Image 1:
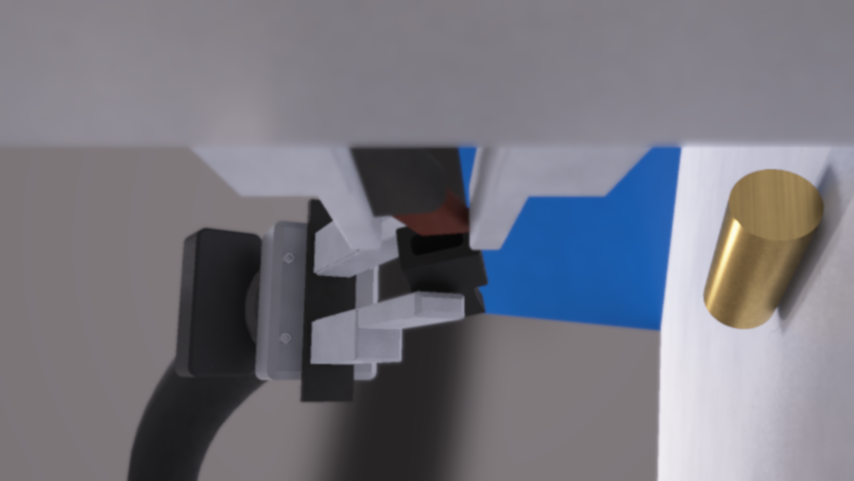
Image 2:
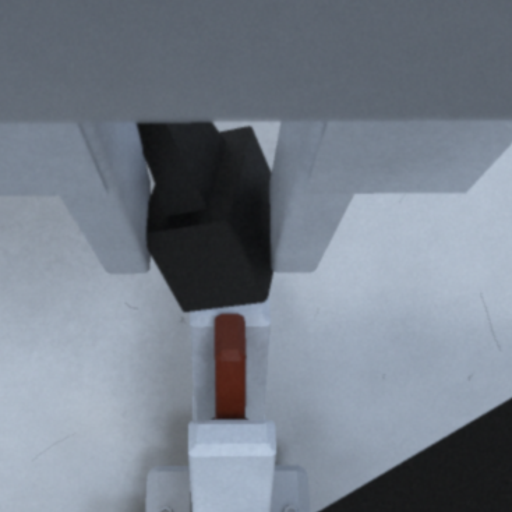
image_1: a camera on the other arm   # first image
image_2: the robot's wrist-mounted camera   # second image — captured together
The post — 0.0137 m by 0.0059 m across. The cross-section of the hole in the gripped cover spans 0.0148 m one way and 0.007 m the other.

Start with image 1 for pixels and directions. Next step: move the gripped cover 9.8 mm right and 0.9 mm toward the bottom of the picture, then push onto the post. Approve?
No. Swing the gripped cover's back end 5 degrees right and 21 degrees toward the top of the picture, pivoting on its leading end. Turn it 13 degrees counterclockwise, as seen from its back end. Then make that move, and push it straight on.
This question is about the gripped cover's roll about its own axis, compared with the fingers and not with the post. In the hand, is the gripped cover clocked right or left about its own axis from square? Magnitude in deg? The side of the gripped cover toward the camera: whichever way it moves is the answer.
right, 12 degrees
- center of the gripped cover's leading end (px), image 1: (436, 240)
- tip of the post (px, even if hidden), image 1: (446, 223)
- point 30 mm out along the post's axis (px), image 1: (476, 246)
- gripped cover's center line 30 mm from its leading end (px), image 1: (454, 291)
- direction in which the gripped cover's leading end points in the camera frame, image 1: [-0.20, -0.53, -0.83]
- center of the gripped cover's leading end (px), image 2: (236, 258)
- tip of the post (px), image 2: (230, 330)
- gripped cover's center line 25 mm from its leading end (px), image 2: (177, 139)
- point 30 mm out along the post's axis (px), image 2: (230, 192)
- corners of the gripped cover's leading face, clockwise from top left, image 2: (208, 219), (288, 206), (268, 303), (181, 314)
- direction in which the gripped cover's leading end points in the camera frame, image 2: [0.36, 0.70, 0.62]
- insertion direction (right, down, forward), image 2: [0.00, 0.81, 0.58]
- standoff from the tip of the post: 23.2 mm
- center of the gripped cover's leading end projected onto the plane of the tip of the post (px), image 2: (235, 365)
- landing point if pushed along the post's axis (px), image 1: (408, 222)
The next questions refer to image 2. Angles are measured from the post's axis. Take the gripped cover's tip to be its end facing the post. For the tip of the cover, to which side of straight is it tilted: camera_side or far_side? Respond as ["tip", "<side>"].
["tip", "far_side"]
